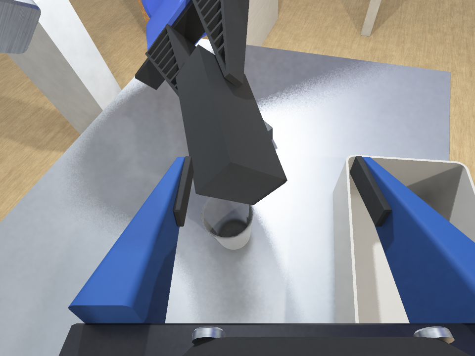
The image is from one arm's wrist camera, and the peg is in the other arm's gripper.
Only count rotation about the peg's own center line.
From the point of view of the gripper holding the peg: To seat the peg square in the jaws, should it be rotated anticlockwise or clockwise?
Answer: Anticlockwise

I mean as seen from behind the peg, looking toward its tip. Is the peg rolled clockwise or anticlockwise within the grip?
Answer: Clockwise

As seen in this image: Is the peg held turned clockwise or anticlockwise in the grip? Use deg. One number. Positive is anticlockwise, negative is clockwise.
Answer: 6
